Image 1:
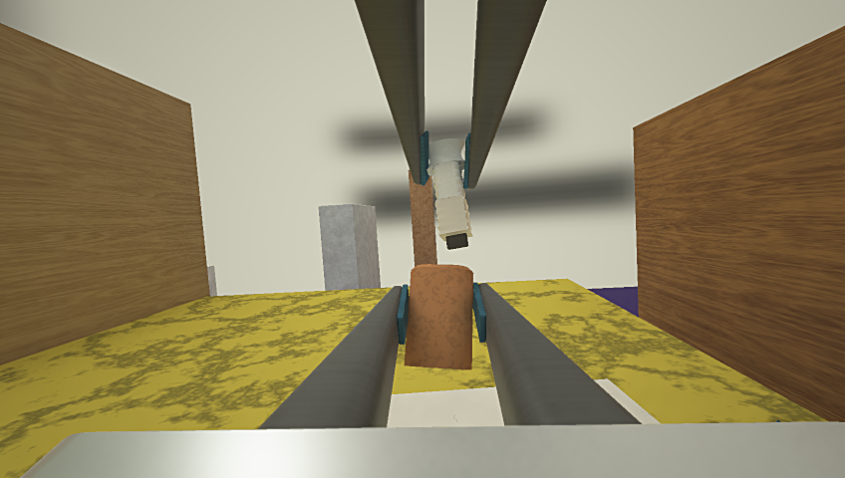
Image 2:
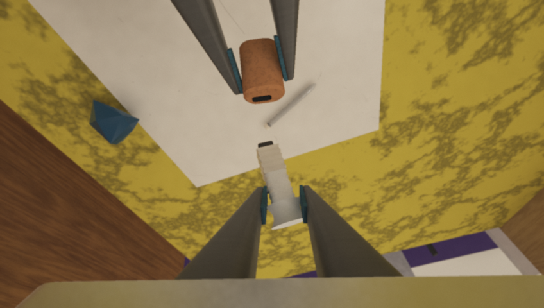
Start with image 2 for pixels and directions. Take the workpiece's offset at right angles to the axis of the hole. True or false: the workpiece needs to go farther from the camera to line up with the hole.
False
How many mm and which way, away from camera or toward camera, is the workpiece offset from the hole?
27.0 mm away from the camera.
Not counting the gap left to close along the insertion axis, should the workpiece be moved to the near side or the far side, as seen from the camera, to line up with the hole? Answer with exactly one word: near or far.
near
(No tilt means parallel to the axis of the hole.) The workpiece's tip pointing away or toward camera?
away
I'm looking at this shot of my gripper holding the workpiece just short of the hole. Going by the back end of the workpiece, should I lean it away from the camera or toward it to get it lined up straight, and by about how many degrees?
Away from the camera, 4°
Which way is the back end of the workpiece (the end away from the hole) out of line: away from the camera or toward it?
Toward it
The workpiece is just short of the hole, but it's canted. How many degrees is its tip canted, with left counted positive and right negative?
+9°
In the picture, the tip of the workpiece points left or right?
left
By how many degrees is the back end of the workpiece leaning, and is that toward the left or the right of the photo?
9°, toward the right.
